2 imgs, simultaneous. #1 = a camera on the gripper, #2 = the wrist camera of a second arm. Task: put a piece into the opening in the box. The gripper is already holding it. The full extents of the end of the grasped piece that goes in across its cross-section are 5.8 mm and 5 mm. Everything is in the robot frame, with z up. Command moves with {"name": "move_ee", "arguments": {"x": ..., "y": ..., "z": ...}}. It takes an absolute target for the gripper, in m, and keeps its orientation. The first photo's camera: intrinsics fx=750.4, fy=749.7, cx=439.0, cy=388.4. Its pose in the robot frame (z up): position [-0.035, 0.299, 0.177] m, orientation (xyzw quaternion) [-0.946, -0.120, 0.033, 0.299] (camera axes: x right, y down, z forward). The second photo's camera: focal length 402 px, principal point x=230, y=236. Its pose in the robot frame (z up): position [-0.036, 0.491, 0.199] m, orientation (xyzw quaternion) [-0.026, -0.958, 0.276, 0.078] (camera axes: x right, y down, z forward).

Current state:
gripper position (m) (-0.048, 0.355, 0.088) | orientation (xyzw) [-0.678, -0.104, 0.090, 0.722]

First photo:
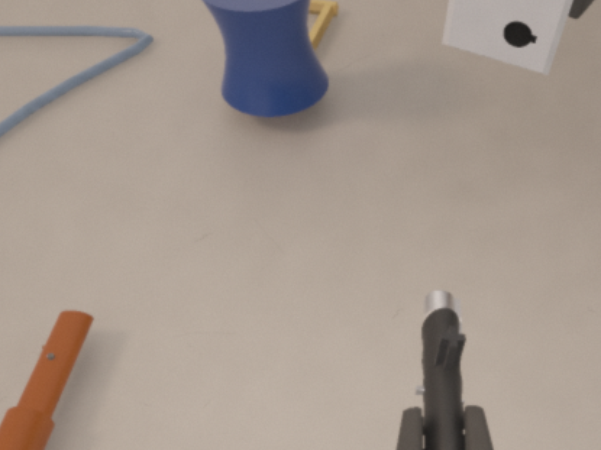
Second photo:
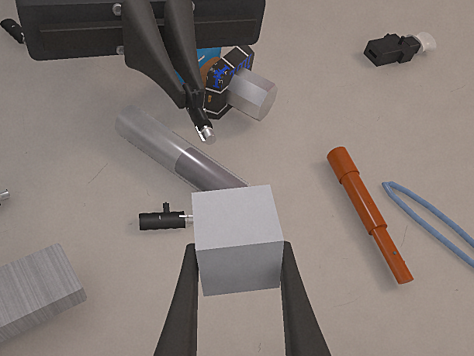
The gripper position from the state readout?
(-0.048, 0.355, 0.088)
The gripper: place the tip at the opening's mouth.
{"name": "move_ee", "arguments": {"x": -0.046, "y": 0.404, "z": 0.105}}
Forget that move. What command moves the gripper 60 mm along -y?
{"name": "move_ee", "arguments": {"x": -0.048, "y": 0.295, "z": 0.088}}
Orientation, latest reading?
[-0.678, -0.104, 0.090, 0.722]
